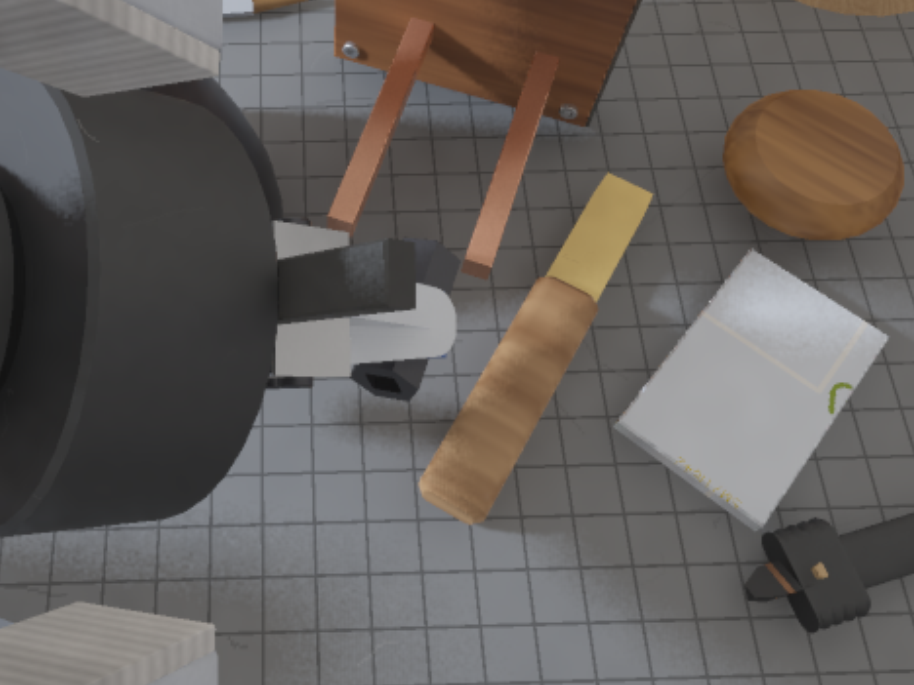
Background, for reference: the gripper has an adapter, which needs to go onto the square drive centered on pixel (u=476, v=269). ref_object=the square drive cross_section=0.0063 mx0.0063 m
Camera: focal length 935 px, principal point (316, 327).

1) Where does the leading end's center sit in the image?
(427, 256)

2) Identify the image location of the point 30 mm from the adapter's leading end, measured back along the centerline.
(387, 372)

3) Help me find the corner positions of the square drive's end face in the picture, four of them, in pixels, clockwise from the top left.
(464, 258), (491, 267), (487, 280), (460, 272)

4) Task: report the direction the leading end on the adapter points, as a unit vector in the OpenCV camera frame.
[0.33, -0.84, 0.42]

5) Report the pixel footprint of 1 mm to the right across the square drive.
4.4

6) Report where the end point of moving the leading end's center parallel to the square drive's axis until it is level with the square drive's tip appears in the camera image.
(432, 243)

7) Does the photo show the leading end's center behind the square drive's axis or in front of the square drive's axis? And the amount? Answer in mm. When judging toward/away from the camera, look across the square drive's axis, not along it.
in front, 5.1 mm

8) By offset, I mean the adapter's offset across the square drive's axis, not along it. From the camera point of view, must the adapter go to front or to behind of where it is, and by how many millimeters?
To behind, 5.1 mm

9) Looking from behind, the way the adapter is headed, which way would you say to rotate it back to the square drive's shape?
Clockwise.

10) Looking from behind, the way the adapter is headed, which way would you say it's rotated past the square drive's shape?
Counterclockwise.

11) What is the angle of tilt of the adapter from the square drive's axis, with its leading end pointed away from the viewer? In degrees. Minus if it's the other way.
1
